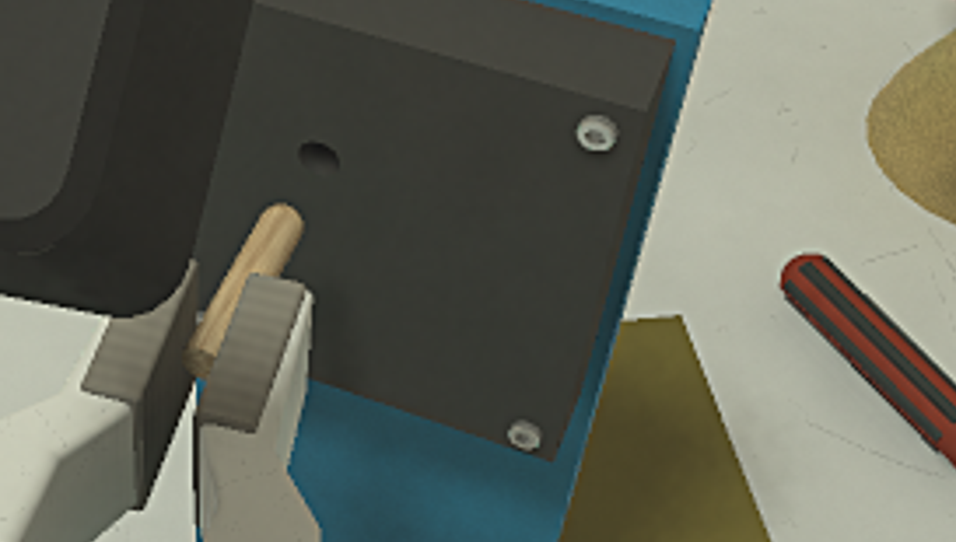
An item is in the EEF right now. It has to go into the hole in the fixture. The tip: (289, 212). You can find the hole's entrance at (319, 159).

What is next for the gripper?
It's lined up and straight, so push it straight in.
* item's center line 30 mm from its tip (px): (207, 356)
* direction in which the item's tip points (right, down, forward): [0.43, -0.70, 0.57]
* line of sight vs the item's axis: 50°
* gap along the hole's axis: 12.2 mm
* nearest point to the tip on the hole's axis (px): (288, 212)
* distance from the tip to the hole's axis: 0.1 mm
